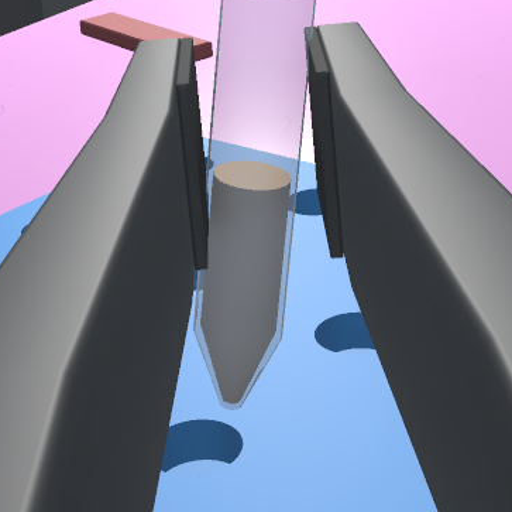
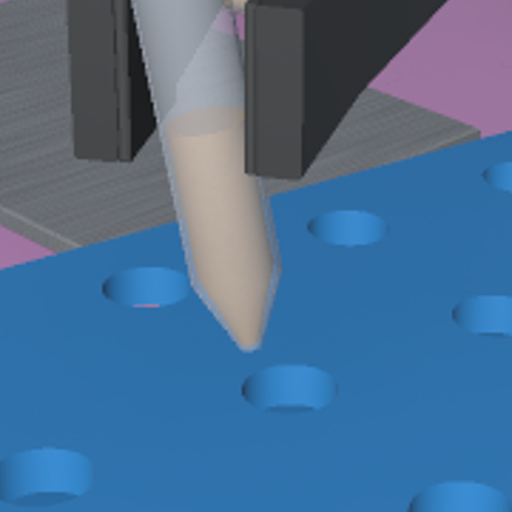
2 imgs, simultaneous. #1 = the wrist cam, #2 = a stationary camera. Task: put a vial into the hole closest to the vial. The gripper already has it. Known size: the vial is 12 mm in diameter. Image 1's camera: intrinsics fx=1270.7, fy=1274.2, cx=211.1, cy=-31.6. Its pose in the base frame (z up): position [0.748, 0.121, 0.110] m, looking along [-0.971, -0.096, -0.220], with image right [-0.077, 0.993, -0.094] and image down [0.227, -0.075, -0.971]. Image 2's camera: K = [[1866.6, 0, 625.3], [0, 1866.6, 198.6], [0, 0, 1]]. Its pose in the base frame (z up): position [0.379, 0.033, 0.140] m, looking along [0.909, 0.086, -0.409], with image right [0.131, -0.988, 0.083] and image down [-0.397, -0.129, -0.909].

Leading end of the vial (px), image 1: (231, 403)
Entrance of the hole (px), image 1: (195, 446)
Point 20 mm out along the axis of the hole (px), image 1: (180, 313)
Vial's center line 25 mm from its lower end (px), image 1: (246, 231)
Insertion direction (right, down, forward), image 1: [0.09, 0.97, 0.22]
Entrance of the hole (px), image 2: (290, 388)
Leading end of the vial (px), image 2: (250, 346)
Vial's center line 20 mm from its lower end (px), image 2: (224, 212)
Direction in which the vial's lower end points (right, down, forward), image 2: [0.09, 0.91, 0.41]
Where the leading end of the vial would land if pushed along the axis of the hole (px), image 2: (250, 384)
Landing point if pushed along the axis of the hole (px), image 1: (235, 443)
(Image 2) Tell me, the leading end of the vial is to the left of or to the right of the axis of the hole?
Left
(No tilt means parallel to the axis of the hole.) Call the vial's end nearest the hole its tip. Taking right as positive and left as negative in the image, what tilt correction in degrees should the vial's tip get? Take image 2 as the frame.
-10°
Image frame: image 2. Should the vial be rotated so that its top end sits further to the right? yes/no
yes
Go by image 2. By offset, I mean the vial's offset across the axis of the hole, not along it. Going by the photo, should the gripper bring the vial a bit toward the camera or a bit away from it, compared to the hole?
A bit toward the camera, 1 mm.
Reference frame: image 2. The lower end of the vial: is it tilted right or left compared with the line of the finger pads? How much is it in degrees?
10° right
